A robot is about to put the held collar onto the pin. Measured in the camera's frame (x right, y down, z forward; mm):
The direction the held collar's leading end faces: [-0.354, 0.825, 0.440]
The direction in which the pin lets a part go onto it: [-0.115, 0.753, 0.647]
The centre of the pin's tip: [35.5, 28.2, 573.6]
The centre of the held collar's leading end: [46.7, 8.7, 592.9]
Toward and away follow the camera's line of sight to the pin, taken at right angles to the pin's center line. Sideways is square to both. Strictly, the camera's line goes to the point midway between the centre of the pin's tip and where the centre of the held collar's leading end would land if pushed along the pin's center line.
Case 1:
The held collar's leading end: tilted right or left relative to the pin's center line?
Left

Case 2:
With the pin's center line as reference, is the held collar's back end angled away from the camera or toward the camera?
Away

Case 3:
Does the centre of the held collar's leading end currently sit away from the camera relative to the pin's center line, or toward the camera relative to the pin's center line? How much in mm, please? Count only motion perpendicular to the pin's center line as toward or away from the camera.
Away, 28.9 mm

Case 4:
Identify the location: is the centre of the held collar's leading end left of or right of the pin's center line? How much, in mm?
Right, 5.3 mm
